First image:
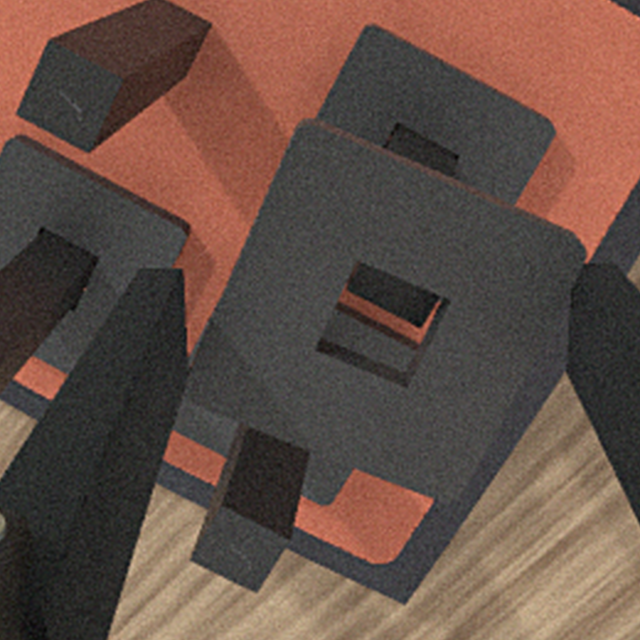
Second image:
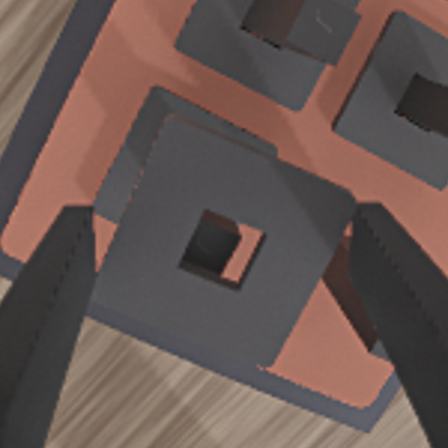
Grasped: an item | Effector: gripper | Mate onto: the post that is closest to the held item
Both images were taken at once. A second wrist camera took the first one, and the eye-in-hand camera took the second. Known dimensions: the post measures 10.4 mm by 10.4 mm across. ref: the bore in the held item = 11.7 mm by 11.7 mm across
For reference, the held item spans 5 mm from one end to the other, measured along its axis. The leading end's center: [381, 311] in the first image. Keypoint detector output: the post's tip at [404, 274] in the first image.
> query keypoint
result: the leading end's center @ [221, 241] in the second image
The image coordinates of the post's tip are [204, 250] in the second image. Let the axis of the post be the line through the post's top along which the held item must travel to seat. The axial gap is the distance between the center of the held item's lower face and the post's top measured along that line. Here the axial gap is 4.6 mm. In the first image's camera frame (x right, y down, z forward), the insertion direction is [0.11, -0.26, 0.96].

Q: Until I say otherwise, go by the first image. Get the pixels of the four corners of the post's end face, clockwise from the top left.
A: [386, 217], [463, 258], [421, 329], [345, 290]
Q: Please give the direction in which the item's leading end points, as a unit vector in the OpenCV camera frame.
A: [0.03, -0.24, 0.97]
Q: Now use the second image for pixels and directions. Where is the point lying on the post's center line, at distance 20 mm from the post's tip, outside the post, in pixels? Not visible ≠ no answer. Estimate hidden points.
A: [216, 291]
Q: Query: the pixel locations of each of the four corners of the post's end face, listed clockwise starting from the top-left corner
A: [192, 213], [242, 237], [215, 285], [166, 262]
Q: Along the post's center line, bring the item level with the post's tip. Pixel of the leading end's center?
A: [218, 233]
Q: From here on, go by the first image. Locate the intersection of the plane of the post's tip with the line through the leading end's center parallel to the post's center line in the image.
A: [382, 298]
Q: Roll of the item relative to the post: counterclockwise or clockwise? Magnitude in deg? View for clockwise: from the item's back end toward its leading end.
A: counterclockwise, 3.8 degrees
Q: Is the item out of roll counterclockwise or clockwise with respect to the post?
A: counterclockwise
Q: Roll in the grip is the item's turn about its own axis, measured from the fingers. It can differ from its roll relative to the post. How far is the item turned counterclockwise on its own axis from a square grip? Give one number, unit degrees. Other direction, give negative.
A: -24.4
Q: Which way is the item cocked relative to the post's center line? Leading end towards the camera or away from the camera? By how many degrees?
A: away, 1.8 degrees
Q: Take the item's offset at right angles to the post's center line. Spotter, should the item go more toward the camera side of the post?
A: Yes
